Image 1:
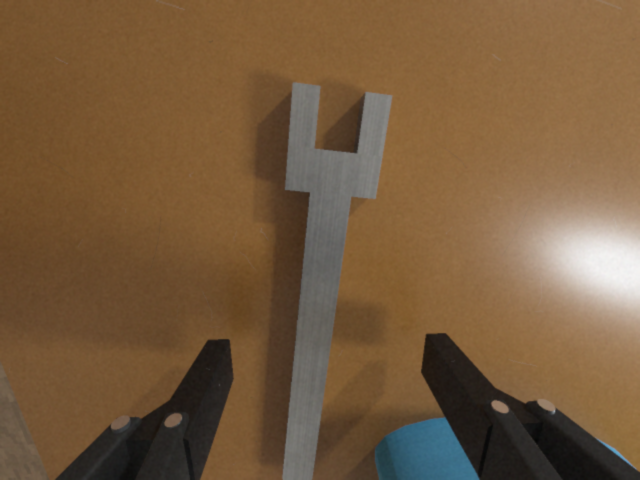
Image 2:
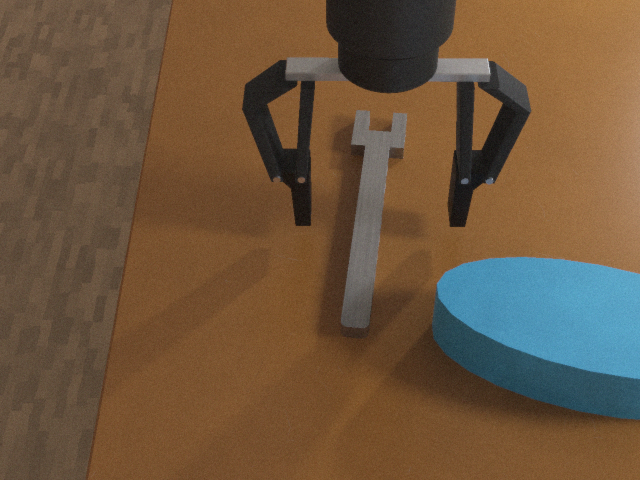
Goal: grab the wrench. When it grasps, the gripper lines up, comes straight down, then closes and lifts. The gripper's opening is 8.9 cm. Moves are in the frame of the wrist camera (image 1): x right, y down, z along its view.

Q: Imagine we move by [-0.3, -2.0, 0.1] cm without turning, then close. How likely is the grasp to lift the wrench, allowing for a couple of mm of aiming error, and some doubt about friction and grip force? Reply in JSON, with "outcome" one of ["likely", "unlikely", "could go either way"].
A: {"outcome": "could go either way"}

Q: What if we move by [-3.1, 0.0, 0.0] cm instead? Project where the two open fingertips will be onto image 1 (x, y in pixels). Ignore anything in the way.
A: [164, 359] and [358, 353]
